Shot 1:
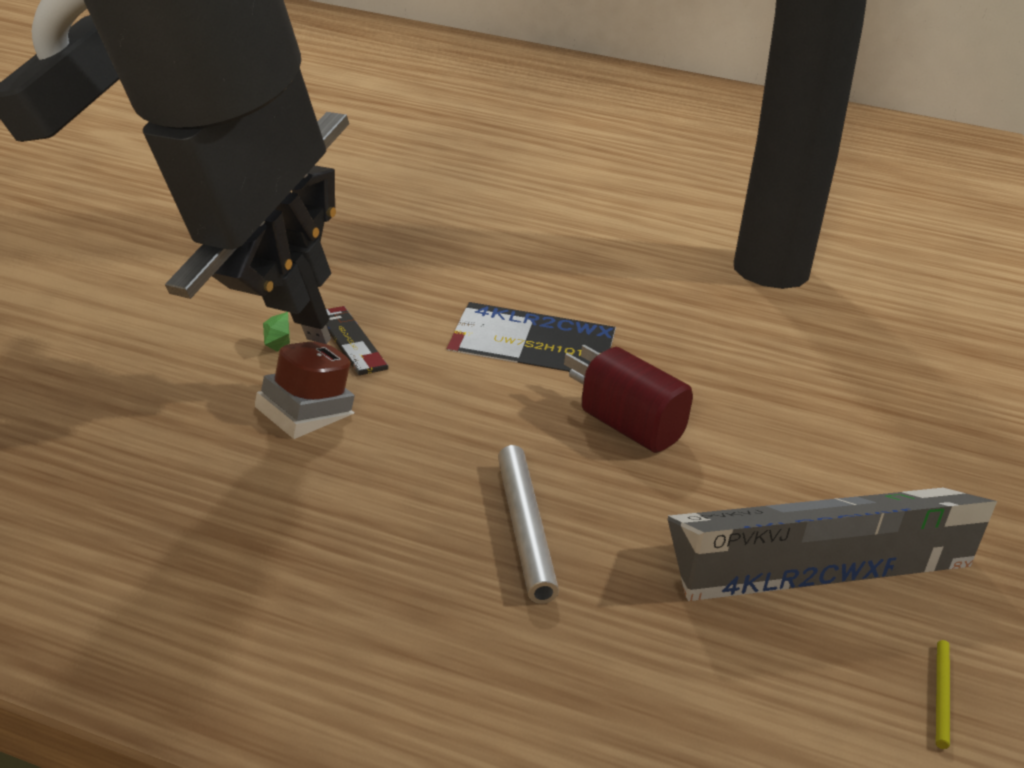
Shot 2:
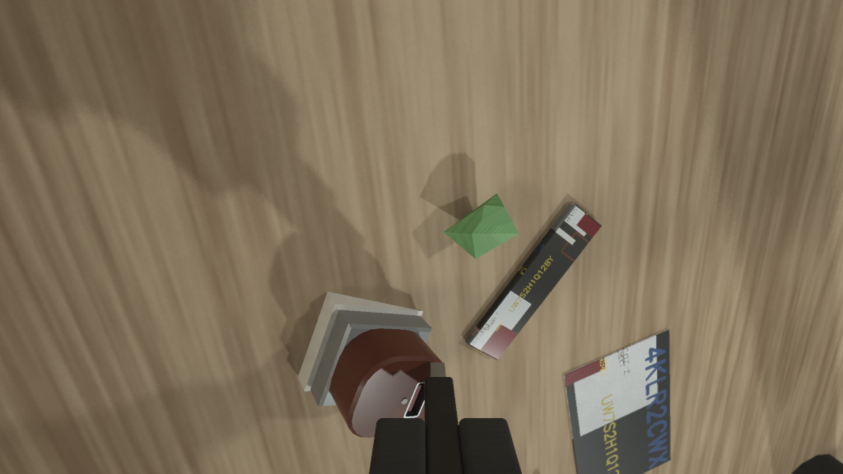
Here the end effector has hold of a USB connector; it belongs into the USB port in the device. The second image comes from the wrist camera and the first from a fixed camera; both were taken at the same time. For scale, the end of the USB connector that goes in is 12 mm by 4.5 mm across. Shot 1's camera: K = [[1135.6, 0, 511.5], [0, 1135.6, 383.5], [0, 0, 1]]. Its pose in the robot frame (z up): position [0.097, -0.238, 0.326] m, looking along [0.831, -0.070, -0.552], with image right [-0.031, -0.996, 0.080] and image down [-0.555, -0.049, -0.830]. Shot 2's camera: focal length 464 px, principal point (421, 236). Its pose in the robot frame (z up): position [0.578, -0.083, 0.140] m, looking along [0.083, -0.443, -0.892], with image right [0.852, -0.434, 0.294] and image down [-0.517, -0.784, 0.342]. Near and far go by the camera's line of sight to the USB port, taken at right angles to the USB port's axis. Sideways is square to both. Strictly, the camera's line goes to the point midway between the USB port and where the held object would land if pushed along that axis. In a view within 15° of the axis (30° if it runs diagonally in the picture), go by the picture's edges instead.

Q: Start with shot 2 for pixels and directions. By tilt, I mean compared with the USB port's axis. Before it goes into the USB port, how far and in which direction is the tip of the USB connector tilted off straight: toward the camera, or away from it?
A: 25.8° away from the camera

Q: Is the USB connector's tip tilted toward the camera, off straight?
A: No.

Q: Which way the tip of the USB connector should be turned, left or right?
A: It should be turned to the left.

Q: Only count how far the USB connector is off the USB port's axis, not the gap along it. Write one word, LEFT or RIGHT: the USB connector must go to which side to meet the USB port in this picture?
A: LEFT

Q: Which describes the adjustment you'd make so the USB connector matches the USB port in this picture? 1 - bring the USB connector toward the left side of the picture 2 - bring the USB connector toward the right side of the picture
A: 1

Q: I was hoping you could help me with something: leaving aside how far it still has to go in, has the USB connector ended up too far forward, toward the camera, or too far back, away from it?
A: forward

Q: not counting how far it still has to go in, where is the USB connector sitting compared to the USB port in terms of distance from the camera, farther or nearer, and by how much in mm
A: nearer, 5.5 mm

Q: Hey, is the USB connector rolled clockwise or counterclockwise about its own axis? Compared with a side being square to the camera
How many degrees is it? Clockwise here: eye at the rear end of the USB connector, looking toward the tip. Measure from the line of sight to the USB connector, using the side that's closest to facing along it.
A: clockwise, 3.5°

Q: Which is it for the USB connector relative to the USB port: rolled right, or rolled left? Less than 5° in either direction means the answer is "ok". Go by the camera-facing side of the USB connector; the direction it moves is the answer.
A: left
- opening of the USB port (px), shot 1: (328, 353)
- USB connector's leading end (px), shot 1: (318, 339)
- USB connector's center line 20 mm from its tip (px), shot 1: (307, 309)
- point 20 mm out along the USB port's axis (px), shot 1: (335, 316)
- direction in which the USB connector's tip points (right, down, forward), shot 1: [0.16, 0.68, 0.71]
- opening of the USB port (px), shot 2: (418, 399)
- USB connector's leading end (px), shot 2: (437, 380)
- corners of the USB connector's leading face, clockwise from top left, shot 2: (429, 362), (444, 362), (444, 397), (429, 397)
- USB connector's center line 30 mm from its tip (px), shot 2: (441, 447)
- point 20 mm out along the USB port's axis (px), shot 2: (452, 447)
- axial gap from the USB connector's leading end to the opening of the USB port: 3.2 mm
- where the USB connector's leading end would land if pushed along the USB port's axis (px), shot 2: (431, 373)
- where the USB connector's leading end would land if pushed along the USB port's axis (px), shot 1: (317, 345)

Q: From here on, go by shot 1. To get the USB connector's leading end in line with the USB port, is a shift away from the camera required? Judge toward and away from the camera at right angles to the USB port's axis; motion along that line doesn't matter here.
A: no
